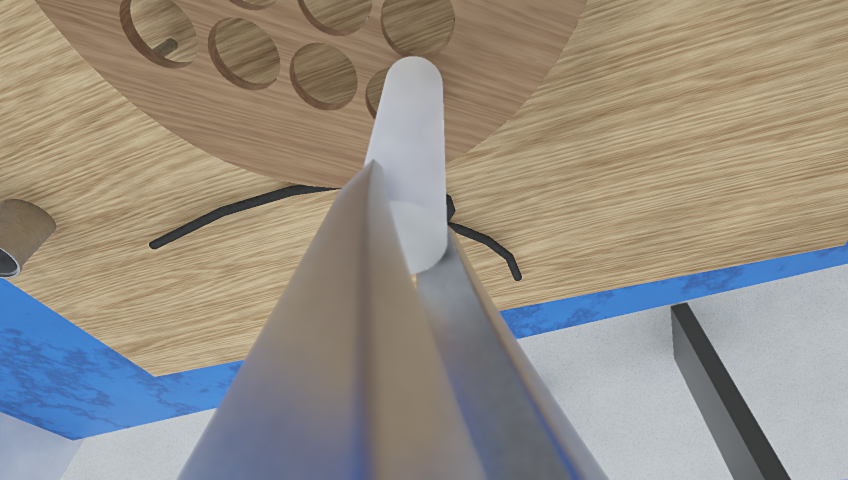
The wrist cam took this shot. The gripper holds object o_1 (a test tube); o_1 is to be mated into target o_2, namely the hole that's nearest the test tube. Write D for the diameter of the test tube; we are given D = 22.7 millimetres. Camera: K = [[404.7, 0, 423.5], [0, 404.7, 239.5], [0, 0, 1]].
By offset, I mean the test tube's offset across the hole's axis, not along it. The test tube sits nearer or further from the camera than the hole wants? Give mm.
Nearer, 7.0 mm.
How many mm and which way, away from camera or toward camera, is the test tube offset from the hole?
7.0 mm toward the camera.
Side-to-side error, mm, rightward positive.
5.8 mm
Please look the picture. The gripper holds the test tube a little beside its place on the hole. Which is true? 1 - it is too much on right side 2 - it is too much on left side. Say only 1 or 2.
1
